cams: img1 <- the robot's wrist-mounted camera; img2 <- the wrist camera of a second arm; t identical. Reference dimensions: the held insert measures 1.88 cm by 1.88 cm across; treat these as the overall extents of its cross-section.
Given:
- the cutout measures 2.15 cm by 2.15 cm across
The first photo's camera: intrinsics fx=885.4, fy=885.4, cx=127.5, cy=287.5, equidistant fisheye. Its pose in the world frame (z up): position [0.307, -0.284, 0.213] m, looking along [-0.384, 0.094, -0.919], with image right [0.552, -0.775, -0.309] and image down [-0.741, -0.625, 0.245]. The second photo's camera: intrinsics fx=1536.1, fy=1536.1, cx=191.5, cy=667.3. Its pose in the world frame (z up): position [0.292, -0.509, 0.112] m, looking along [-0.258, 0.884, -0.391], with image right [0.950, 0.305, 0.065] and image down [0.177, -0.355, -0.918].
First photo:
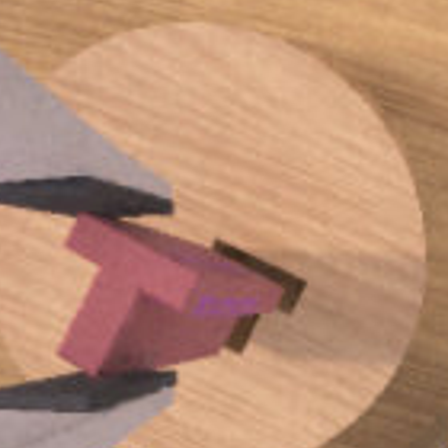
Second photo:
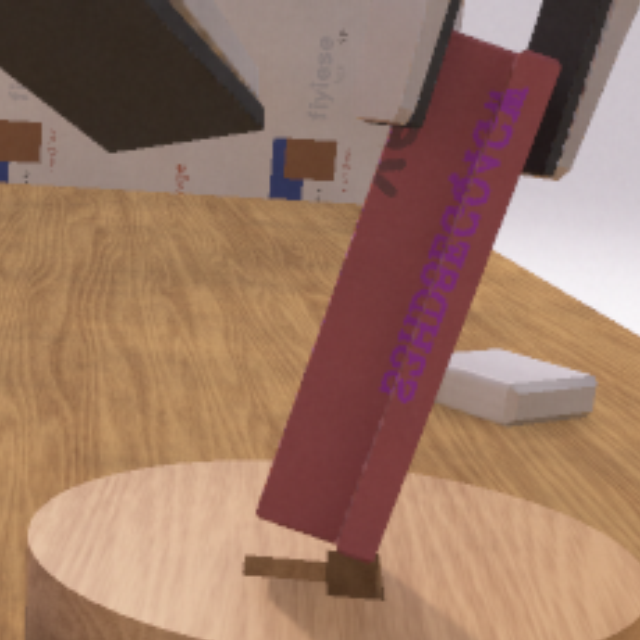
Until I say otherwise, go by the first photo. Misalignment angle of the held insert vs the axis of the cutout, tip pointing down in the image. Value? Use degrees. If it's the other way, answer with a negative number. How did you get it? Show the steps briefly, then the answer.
Tip at (225, 307)
50 mm back along its center line: (159, 305)
If it were straight, that would be at (158, 392)
The difference has a component of 83.2 px up in the image
At about 6.12 px/mm, that's 83.2 / 6.12 = 13.6 mm
Its tail end leans asin(13.6 / 50) = 16° that way, so its tip points down in the image
Answer: 16
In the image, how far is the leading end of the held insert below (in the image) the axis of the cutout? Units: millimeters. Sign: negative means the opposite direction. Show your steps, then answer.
Tip at (225, 307), cutout at (241, 303)
Gap along the axis ≈ 5.3 mm
Pushed straight in, it lands at (230, 301)
Its miss has a component of 1.6 px up in the image
Scale that way ≈ 4.51 px/mm
Offset = 1.6 / 4.51 = 0.4 mm
Answer: -0.4
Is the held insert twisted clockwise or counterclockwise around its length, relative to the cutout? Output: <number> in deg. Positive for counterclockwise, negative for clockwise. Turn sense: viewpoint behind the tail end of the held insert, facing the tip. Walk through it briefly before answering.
Across its tip, its midline runs from (205, 344) to (244, 270)
Matched to the cutout, that would run from (206, 344) to (243, 269)
So it's rolled about 1° clockwise
Answer: -1
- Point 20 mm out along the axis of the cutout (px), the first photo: (221, 330)
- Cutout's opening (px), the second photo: (312, 570)
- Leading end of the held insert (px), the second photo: (312, 533)
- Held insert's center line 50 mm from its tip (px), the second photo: (429, 214)
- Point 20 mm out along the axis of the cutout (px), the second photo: (325, 444)
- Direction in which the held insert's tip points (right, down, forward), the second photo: [-0.32, 0.90, 0.28]
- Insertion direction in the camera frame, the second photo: [-0.06, 0.92, 0.39]
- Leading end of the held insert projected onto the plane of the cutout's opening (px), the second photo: (309, 565)
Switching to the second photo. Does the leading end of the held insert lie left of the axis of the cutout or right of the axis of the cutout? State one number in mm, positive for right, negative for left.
-0.6
